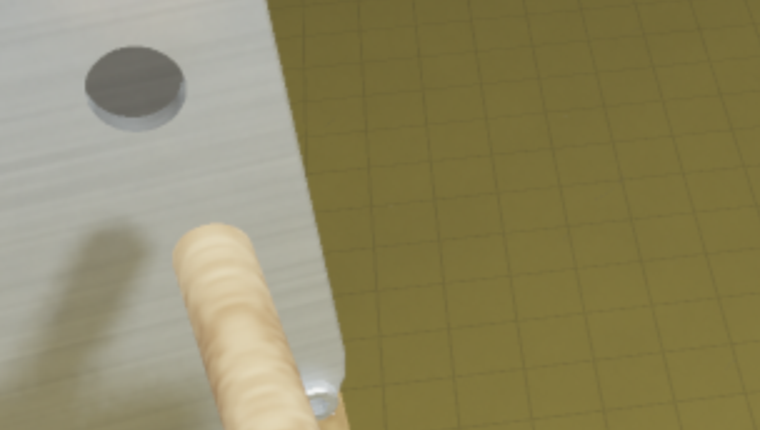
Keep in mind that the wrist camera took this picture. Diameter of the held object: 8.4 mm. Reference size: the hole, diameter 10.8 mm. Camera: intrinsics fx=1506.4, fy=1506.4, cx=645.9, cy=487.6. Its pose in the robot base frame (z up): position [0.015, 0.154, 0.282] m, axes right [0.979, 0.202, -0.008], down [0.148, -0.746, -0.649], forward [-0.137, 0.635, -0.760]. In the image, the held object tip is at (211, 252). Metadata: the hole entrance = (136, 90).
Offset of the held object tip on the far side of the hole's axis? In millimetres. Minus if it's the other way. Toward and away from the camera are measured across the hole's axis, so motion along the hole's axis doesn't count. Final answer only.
6.4
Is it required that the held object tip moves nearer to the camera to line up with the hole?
Yes
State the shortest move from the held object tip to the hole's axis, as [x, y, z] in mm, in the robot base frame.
[-2.5, -1.6, 6.5]
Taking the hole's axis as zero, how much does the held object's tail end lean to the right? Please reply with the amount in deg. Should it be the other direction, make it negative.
2
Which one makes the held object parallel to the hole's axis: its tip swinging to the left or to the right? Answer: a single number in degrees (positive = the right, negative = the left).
2
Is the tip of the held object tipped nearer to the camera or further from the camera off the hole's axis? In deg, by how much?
Nearer, 1°
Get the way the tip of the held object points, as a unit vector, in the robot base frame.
[-0.56, 0.83, 0.01]
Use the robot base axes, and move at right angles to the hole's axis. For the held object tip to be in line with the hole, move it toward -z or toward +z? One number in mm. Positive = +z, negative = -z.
6.5
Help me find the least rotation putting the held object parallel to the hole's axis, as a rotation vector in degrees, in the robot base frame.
[-1, 0, -2]
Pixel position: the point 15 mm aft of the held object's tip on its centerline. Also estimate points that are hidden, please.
(243, 346)
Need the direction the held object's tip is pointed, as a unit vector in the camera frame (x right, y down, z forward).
[-0.38, -0.71, 0.59]
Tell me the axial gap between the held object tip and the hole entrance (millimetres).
22.1 mm
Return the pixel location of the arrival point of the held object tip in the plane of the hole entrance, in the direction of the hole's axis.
(177, 132)
